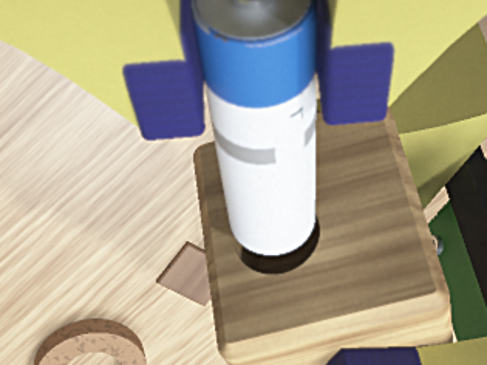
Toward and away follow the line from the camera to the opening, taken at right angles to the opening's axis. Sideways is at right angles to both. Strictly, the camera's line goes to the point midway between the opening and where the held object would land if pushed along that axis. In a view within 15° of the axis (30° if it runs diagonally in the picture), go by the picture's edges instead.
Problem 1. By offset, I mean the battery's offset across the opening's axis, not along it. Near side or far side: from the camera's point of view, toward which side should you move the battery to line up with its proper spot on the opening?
Near side
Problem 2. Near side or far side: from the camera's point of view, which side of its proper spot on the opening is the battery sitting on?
Far side
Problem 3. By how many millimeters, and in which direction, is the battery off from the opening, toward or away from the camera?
1.6 mm away from the camera
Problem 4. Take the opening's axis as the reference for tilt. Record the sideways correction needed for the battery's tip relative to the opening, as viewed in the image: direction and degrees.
Right, 10°
